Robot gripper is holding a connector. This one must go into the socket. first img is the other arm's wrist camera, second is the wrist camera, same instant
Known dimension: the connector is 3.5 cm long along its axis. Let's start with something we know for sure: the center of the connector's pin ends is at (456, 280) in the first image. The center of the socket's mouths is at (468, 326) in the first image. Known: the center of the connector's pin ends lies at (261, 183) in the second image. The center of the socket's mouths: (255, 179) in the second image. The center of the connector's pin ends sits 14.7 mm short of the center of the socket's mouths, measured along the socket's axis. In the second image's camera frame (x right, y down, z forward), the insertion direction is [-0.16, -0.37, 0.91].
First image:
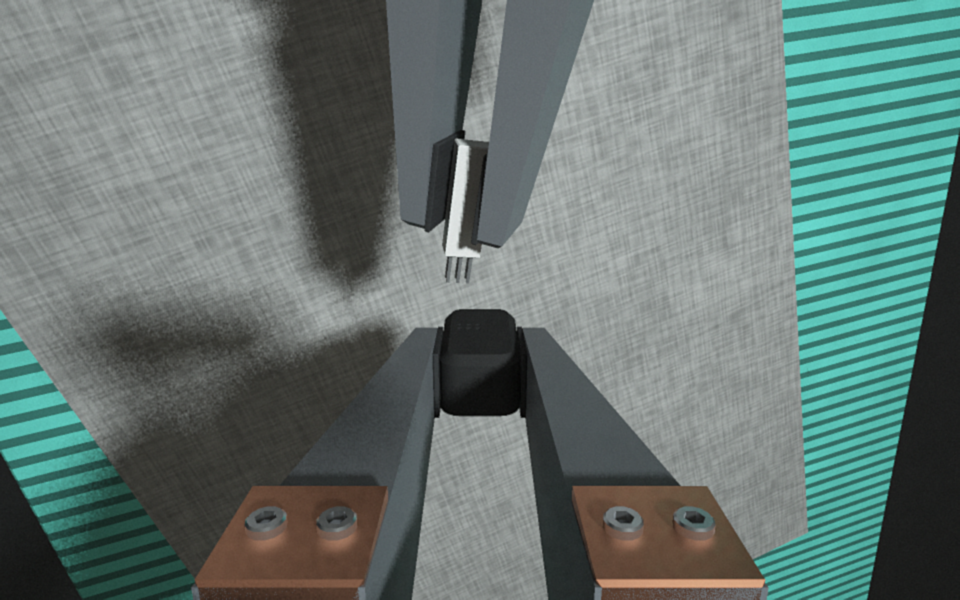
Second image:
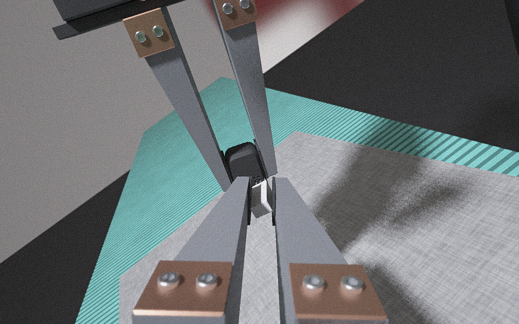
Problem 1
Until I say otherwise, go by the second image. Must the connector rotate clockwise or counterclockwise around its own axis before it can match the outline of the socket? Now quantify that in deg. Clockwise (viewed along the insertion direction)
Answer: Unclear from this view: probably between 15° clockwise and 13° counterclockwise. A closer look or another angle would help.
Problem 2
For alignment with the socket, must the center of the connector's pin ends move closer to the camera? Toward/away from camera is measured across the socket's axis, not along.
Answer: No
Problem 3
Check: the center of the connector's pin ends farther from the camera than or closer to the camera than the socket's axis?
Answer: Closer
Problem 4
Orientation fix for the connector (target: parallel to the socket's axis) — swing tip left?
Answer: Yes
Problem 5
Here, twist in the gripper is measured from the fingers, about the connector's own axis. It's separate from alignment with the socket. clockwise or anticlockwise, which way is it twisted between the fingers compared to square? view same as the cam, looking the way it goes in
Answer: anticlockwise
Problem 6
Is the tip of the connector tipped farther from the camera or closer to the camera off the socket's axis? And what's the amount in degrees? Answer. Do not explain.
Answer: 8° farther
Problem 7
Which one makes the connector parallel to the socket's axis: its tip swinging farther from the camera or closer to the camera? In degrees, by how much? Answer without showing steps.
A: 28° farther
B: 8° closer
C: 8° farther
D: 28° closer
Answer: B
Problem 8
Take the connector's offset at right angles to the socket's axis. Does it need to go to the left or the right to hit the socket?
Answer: left
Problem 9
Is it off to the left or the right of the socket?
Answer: right
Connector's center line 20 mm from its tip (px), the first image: (466, 205)
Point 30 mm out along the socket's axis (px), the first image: (467, 217)
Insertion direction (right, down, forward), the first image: [0.00, 0.94, 0.35]
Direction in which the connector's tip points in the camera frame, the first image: [-0.14, 0.87, 0.48]
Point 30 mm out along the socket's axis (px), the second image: (263, 204)
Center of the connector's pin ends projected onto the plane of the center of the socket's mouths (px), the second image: (257, 172)
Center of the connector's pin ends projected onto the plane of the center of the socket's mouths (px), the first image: (457, 332)
